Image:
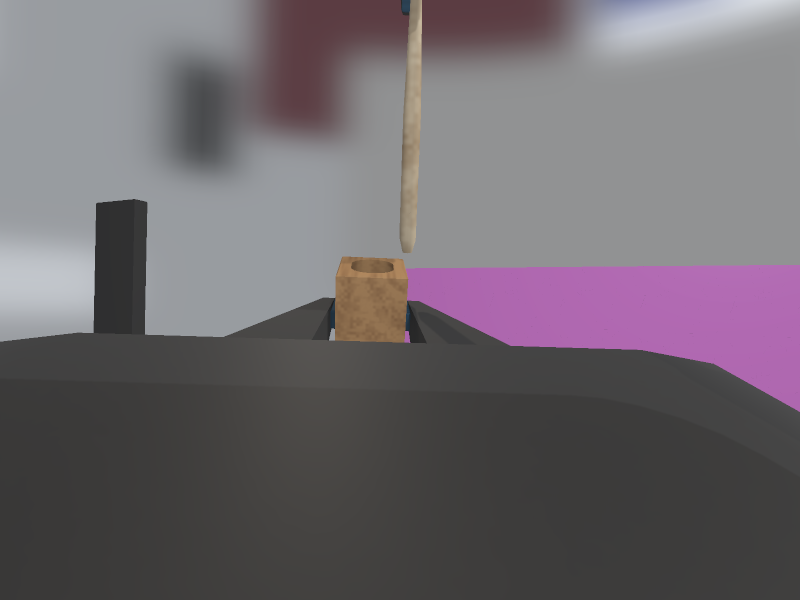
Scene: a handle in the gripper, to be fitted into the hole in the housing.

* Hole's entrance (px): (372, 266)
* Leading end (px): (406, 251)
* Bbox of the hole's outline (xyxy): [351, 259, 393, 273]
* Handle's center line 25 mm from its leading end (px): (410, 166)
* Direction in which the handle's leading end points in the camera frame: [-0.03, 0.96, 0.29]
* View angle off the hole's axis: 77.1 degrees
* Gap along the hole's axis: 2.8 mm
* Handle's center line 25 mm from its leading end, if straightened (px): (411, 166)
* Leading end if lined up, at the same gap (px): (372, 256)
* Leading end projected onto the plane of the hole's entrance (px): (406, 260)
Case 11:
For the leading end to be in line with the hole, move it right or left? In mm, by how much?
Left, 10.0 mm
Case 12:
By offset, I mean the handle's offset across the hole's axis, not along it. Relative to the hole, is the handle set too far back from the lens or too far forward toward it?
Too far back from the lens, 9.8 mm.
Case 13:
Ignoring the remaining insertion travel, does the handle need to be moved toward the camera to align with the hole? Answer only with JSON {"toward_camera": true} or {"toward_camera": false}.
{"toward_camera": true}
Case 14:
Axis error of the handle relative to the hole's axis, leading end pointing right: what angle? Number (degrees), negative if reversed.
1.1
